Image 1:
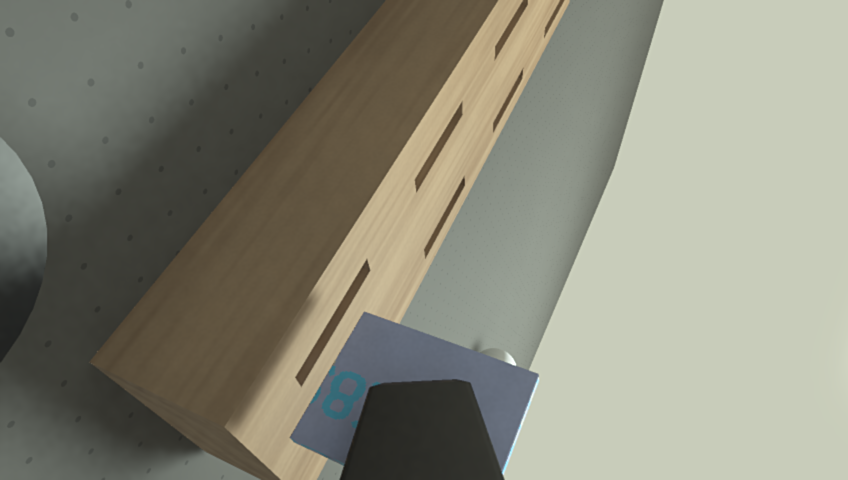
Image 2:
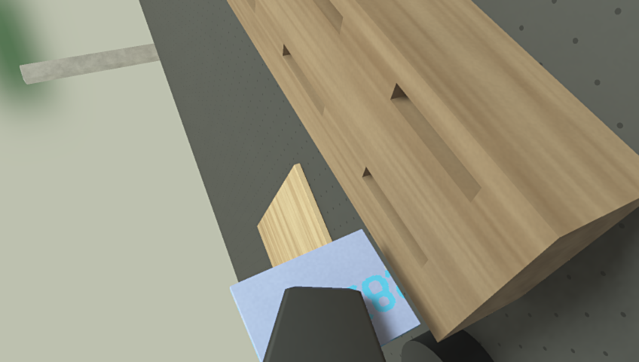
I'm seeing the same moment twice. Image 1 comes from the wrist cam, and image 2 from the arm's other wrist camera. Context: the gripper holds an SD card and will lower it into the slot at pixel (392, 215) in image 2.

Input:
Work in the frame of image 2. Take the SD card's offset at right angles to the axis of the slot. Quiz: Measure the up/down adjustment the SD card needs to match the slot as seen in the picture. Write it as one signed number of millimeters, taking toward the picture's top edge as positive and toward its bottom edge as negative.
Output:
+11.8 mm
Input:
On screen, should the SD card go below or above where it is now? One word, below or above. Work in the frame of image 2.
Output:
above
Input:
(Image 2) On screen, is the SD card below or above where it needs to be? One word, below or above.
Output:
below
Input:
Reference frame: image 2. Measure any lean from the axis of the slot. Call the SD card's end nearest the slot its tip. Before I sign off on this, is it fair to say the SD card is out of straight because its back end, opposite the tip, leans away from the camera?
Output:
Yes
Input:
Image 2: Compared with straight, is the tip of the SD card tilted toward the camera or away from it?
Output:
The tip is tilted 4° toward the camera.
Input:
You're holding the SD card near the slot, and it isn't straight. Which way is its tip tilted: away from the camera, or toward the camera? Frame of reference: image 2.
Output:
toward
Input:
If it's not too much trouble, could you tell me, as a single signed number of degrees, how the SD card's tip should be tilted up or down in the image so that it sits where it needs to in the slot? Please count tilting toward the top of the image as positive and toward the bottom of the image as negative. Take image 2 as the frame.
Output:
-2°
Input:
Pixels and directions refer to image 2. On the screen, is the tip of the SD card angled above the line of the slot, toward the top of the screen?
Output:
Yes
